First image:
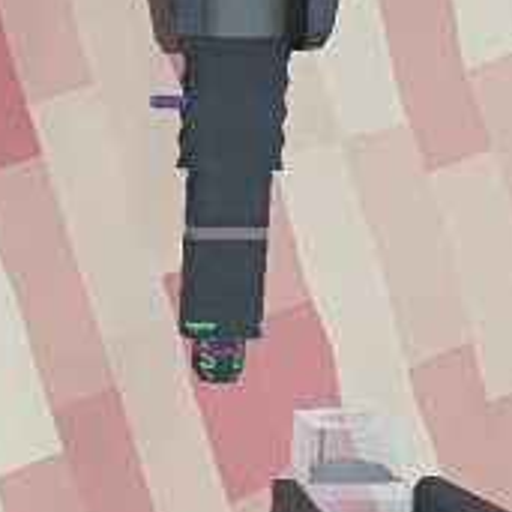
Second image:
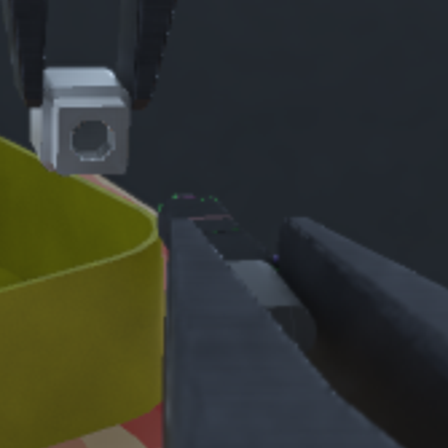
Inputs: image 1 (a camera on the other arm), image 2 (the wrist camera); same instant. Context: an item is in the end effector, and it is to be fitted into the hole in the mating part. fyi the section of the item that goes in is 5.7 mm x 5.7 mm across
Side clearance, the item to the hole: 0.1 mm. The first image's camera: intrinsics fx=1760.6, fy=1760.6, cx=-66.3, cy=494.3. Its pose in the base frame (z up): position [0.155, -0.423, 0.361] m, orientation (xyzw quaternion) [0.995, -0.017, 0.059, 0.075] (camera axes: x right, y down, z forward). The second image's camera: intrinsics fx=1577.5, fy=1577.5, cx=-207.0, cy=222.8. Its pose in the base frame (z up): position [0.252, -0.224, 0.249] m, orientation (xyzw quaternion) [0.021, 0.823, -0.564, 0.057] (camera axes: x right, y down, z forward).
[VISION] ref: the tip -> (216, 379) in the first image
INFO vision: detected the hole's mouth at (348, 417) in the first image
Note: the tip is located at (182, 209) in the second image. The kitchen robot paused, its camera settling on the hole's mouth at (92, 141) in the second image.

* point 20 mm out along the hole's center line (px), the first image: (356, 237)
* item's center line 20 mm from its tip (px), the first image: (227, 207)
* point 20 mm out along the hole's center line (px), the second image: (113, 174)
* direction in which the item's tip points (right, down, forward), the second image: [0.07, -0.25, 0.97]
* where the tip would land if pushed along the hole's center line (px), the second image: (178, 204)
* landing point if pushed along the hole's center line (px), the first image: (216, 403)

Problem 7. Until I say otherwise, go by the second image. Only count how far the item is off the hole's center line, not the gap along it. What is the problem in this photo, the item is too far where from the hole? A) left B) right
B

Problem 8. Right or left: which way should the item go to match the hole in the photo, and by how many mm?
Left, 13.2 mm

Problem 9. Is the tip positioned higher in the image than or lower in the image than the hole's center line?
lower

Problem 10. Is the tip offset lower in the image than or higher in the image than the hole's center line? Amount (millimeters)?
9.5 mm lower
